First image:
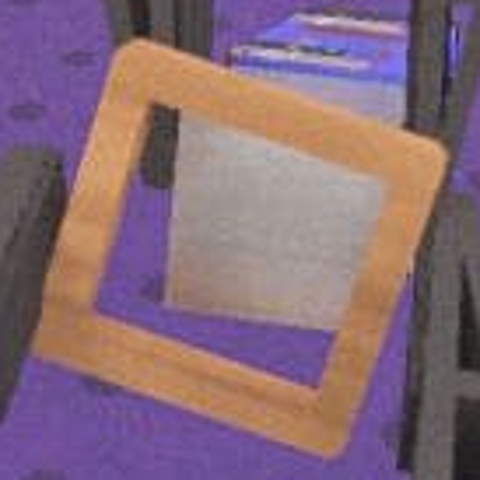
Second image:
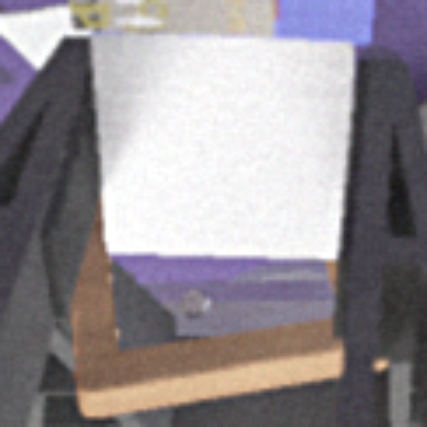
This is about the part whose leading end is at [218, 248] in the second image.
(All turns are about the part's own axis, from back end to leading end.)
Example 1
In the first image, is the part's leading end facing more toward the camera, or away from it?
Away
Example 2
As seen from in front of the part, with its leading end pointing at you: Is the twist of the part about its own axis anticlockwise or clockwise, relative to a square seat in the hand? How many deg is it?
Anticlockwise, 12.7°
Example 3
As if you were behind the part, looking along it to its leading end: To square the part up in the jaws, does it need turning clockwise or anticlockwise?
Anticlockwise
